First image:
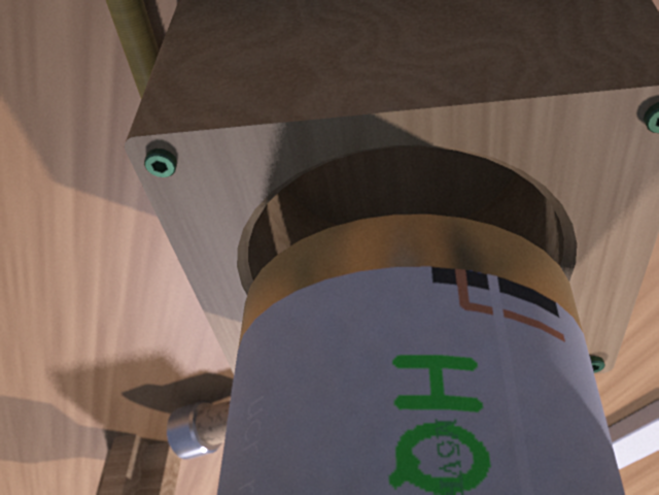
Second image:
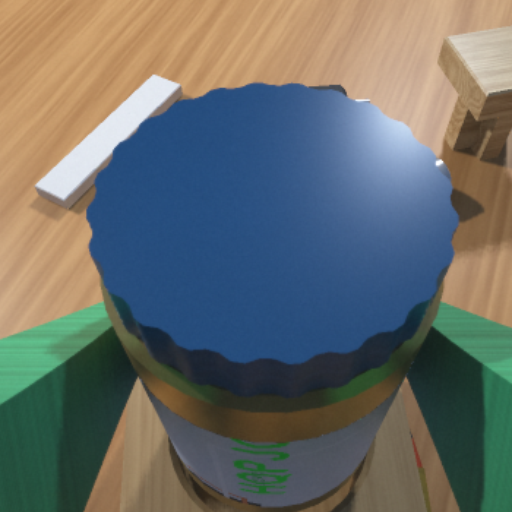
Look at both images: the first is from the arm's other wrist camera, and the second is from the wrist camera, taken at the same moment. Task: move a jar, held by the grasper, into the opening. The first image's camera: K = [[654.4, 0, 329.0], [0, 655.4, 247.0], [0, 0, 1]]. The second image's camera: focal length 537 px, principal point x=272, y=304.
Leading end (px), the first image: x=405, y=317
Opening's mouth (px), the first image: x=403, y=274
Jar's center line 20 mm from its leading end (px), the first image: x=409, y=411
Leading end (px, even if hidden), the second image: x=271, y=410
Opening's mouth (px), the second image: x=271, y=425
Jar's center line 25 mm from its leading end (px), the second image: x=272, y=378
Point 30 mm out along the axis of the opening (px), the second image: x=271, y=390
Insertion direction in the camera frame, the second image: [0.00, 0.51, 0.86]
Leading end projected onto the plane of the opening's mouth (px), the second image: x=271, y=420
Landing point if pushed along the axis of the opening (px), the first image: x=403, y=279
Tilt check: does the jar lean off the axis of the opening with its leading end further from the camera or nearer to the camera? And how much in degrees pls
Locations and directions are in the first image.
0.9 deg nearer
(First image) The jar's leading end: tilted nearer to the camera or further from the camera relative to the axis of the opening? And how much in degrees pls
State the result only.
0.9 deg nearer
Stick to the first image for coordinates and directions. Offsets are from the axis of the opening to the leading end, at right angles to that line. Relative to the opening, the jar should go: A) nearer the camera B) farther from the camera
A
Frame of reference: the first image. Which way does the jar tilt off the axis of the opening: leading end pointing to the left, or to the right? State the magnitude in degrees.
0.1 deg right
